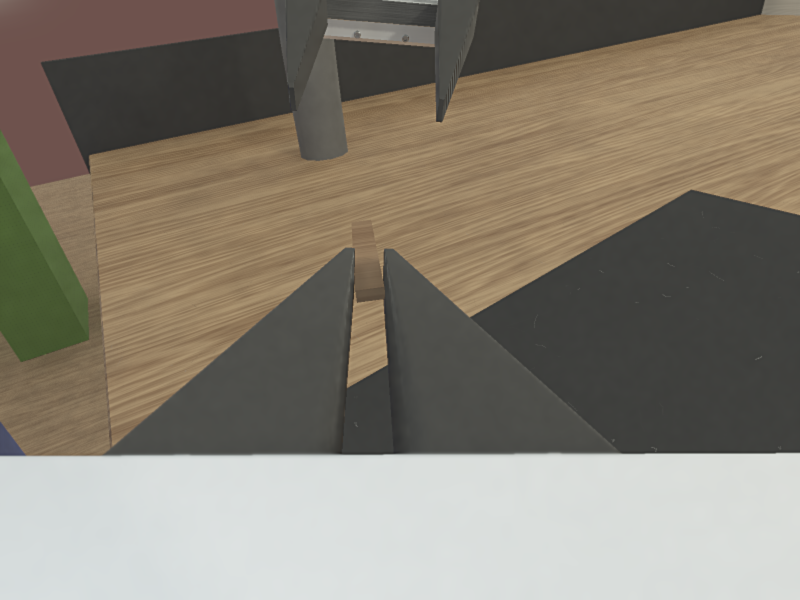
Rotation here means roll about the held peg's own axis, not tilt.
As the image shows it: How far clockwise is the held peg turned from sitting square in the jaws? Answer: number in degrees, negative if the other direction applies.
-8.6

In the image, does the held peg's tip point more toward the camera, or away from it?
away

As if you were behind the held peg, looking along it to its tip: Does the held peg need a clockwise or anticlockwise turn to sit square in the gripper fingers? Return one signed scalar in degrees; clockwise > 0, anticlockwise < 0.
8.6
